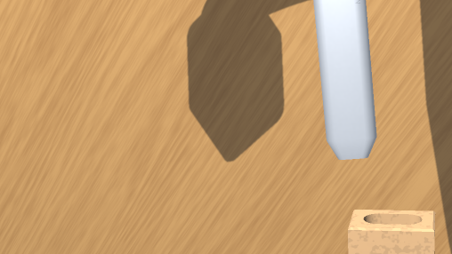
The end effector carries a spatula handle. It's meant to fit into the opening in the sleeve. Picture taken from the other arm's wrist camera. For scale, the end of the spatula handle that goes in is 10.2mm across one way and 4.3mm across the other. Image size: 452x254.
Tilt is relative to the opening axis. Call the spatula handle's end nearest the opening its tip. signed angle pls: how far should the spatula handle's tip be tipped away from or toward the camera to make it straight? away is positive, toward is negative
+8°
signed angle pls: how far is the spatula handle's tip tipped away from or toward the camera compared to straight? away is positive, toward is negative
-8°
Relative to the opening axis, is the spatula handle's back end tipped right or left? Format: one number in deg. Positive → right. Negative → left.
-4
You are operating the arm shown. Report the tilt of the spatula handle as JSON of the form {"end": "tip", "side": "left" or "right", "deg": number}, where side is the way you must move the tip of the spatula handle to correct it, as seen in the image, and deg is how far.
{"end": "tip", "side": "left", "deg": 4}
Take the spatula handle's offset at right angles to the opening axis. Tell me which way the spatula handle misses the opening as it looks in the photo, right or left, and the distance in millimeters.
Left, 8 millimeters
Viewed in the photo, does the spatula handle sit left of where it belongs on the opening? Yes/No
Yes
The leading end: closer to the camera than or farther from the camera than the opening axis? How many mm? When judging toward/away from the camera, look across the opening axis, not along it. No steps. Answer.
4 mm farther
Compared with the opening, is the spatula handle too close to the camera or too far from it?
Too far
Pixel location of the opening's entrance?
[392, 219]
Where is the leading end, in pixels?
[353, 158]
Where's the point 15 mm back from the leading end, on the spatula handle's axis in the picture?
[346, 83]
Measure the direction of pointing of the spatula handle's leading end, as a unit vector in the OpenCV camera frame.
[0.08, 0.98, 0.21]
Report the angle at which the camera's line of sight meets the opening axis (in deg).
69
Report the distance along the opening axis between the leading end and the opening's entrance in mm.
12 mm
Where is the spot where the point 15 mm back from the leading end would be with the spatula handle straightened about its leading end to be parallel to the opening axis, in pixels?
[352, 84]
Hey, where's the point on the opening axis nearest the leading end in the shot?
[392, 163]
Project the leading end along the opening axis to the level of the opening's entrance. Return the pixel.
[354, 212]
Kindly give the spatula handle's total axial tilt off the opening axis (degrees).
9
